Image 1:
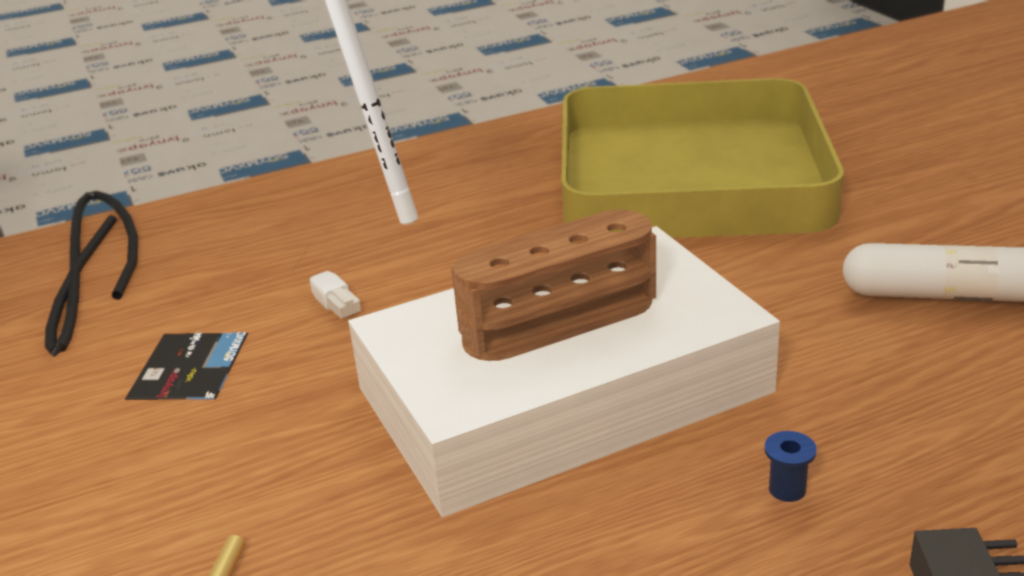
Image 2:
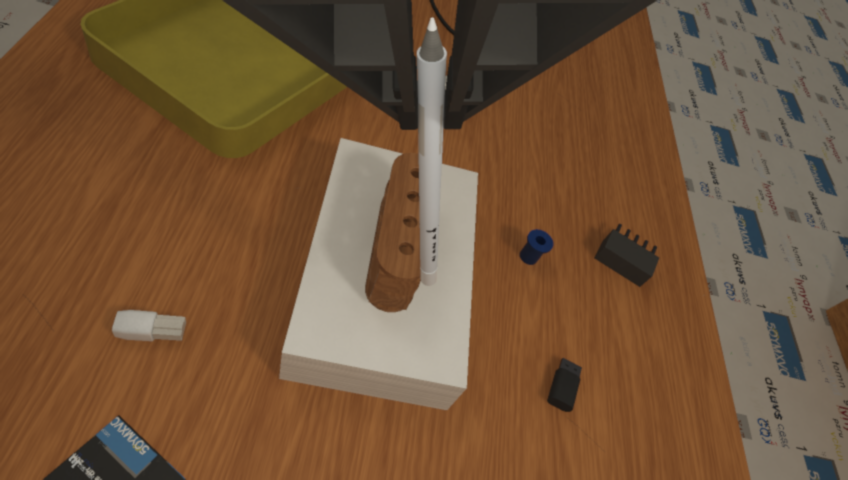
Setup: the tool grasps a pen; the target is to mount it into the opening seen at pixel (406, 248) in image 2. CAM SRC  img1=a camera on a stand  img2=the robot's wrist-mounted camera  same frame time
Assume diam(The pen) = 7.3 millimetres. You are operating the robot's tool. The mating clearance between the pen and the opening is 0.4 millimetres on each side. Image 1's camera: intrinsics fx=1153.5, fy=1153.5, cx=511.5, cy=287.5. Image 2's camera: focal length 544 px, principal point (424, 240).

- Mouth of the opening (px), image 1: (499, 262)
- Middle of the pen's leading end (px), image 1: (410, 221)
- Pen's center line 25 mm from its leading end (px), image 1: (389, 161)
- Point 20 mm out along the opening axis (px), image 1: (496, 220)
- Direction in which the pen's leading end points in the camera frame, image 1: [0.27, 0.89, 0.36]
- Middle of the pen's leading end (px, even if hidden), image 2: (428, 279)
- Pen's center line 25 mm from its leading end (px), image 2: (429, 252)
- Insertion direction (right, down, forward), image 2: [-0.25, 0.56, 0.79]
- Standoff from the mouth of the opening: 33.9 mm
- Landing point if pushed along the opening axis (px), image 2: (411, 313)
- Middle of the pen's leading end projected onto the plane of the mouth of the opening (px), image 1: (419, 296)
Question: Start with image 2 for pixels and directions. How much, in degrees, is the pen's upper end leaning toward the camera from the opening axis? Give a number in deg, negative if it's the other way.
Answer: 10
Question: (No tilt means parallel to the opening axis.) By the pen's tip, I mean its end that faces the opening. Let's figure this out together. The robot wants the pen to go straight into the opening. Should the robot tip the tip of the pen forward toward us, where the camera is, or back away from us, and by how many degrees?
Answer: Forward toward us, 10 degrees.
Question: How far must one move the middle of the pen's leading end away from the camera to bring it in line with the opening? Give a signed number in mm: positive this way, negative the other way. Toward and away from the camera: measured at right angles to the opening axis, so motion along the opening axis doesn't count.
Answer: 35.8
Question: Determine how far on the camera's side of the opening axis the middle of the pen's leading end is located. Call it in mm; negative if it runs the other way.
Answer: 35.8
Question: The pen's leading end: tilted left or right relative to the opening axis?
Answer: Right
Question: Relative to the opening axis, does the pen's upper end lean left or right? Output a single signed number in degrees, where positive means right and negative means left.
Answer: -12
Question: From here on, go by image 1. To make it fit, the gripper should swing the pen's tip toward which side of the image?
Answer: Left
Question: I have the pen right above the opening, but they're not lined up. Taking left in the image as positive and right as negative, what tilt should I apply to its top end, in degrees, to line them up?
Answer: -11°
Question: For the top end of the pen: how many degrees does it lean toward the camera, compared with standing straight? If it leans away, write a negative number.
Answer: -11°
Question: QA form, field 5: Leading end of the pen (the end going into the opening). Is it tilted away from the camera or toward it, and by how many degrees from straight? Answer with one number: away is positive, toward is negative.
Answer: -11°
